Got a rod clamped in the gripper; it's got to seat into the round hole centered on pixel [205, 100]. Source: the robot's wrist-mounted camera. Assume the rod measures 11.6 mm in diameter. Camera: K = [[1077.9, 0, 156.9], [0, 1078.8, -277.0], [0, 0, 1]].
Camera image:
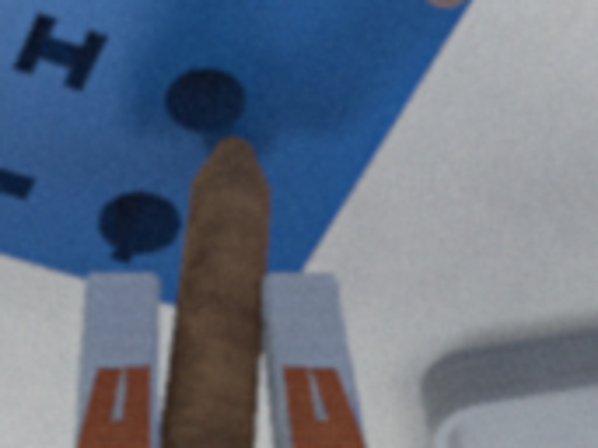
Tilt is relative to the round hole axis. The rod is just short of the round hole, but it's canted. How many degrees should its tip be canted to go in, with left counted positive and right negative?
+9°

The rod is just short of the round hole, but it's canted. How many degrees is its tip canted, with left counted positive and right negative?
-9°

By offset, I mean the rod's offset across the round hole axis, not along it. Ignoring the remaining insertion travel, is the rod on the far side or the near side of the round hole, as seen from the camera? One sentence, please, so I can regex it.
It is on the far side.

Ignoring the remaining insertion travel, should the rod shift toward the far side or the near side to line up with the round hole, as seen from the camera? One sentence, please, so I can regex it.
It should shift toward the near side.

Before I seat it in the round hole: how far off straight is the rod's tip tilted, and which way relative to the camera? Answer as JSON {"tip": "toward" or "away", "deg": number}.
{"tip": "toward", "deg": 13}

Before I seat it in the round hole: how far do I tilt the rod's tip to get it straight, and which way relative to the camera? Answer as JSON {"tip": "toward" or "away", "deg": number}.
{"tip": "away", "deg": 13}

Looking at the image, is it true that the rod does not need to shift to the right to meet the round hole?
Yes

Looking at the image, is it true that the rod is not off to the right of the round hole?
No

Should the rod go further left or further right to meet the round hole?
left
